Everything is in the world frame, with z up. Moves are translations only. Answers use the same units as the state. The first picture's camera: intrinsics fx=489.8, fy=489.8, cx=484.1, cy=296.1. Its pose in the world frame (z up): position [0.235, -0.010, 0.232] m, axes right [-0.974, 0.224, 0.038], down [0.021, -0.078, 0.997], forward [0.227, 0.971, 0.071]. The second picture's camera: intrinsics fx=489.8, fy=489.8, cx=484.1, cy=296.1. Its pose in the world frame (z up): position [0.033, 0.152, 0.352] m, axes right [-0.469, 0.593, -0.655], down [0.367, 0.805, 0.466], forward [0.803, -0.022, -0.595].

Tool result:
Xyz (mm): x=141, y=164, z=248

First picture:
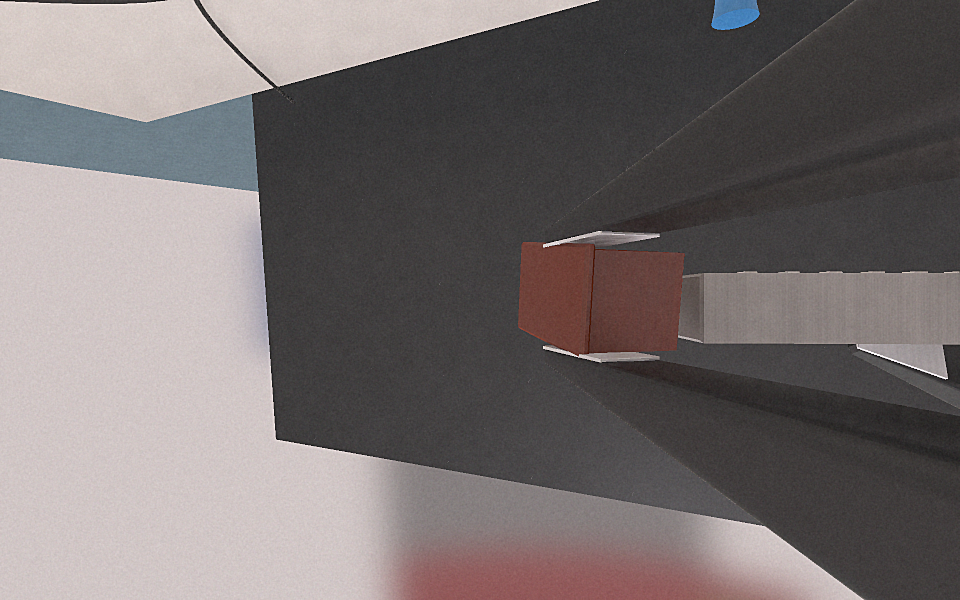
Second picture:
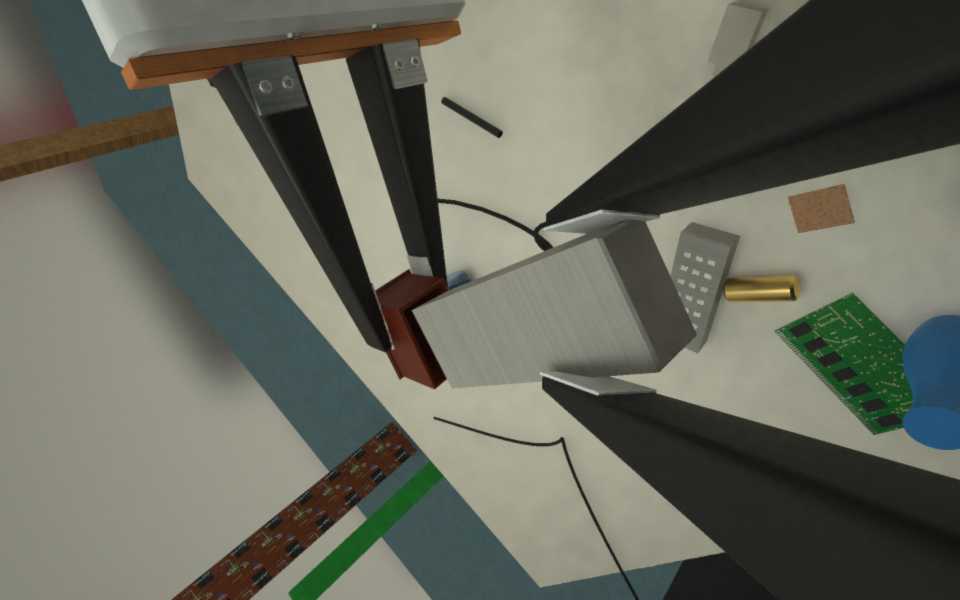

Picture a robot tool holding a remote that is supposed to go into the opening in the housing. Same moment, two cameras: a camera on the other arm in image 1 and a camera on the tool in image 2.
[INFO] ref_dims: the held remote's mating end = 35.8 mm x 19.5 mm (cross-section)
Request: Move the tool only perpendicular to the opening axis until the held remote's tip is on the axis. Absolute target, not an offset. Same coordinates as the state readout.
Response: x=142, y=167, z=244
